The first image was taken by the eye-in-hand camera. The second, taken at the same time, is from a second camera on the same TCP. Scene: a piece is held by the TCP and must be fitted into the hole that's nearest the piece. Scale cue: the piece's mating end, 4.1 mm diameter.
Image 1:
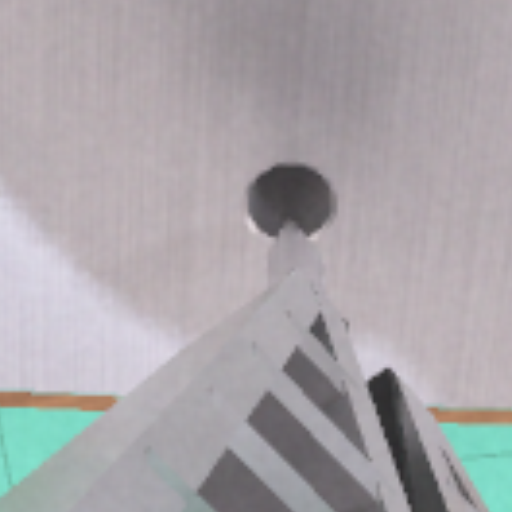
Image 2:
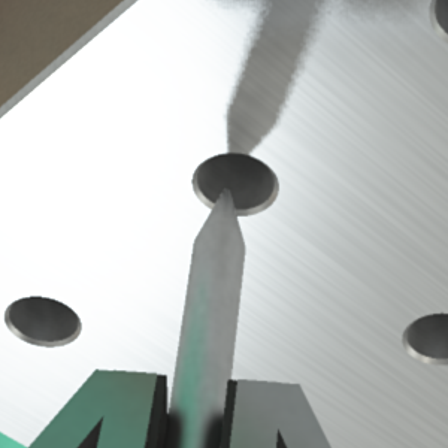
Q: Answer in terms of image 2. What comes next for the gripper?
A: It's lined up and straight, so slide it straight in.
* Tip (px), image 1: (289, 223)
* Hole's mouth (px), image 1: (290, 204)
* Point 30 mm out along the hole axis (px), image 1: (311, 429)
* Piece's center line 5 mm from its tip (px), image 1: (292, 255)
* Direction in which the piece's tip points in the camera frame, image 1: [-0.01, -0.43, 0.90]
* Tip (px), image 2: (226, 191)
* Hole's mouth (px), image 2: (235, 185)
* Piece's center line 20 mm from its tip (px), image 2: (201, 387)
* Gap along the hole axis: 1.4 mm
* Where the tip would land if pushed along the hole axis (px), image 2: (228, 179)
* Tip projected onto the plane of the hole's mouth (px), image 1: (289, 214)
